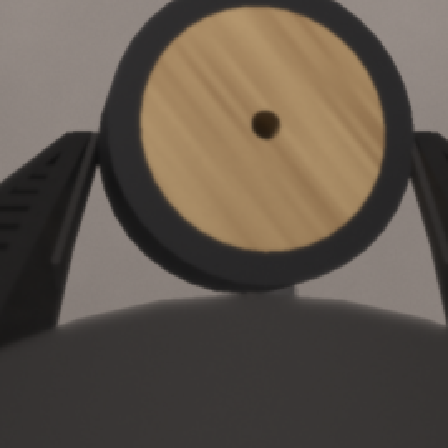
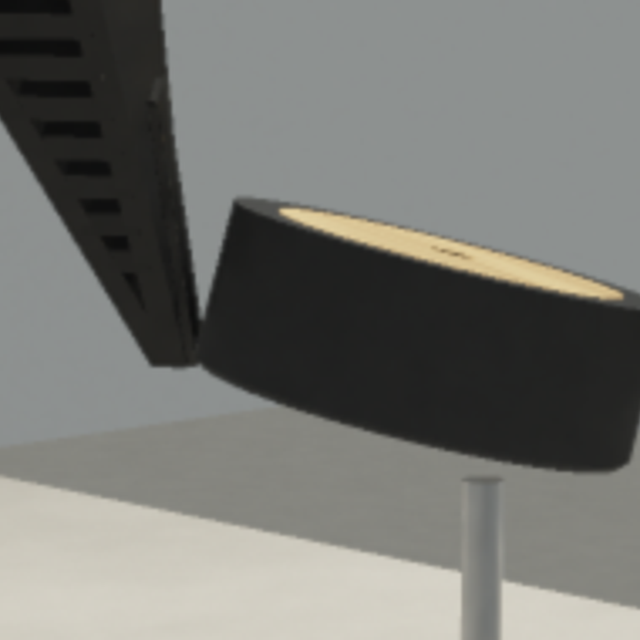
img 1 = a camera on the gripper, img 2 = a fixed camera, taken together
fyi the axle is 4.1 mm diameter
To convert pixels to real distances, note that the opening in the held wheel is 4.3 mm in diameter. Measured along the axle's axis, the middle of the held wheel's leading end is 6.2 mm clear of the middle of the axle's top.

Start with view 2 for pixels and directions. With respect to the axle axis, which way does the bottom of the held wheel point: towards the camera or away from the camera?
Towards
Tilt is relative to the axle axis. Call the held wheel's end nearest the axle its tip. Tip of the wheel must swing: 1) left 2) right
2
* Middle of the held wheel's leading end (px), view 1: [240, 149]
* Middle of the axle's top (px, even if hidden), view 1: [287, 160]
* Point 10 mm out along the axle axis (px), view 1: [289, 151]
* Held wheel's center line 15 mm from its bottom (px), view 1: [263, 127]
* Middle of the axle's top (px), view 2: [483, 479]
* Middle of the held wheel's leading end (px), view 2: [411, 413]
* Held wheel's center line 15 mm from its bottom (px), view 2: [448, 266]
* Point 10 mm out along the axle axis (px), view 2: [485, 378]
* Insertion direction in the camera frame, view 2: [-0.02, 1.00, 0.03]
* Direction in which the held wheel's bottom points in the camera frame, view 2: [-0.25, 0.97, -0.02]
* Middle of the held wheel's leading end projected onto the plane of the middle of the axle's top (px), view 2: [410, 475]
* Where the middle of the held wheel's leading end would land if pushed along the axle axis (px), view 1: [241, 154]
